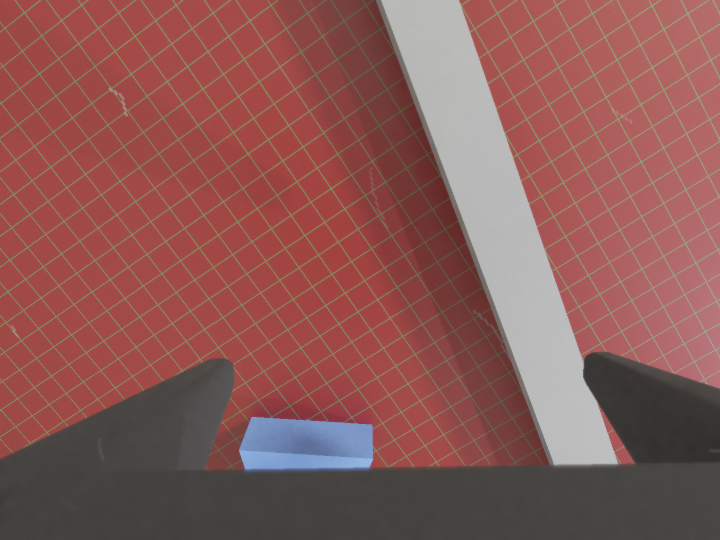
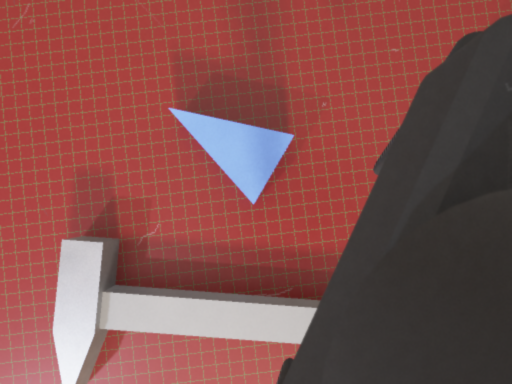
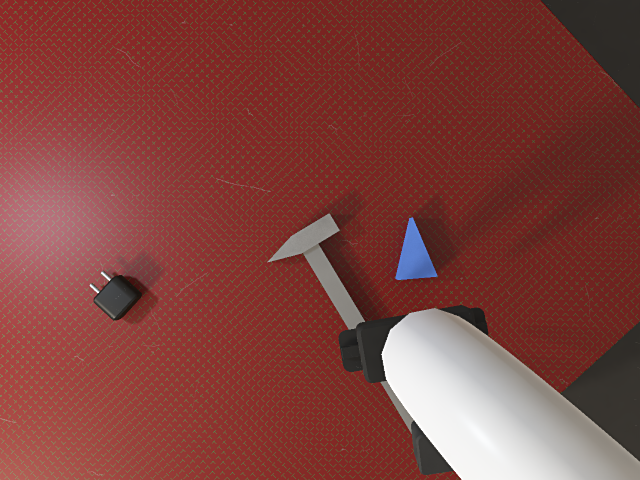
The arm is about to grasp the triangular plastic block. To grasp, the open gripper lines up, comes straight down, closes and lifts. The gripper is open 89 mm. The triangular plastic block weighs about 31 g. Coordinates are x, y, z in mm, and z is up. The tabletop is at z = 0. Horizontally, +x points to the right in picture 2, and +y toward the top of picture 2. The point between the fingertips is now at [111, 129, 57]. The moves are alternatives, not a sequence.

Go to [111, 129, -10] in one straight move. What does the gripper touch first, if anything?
The hammer

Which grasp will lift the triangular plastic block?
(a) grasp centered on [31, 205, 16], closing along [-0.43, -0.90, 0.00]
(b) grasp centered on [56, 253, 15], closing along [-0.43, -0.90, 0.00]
(a)

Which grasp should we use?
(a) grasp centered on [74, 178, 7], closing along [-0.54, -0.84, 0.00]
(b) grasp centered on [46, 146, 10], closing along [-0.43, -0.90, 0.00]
(a)
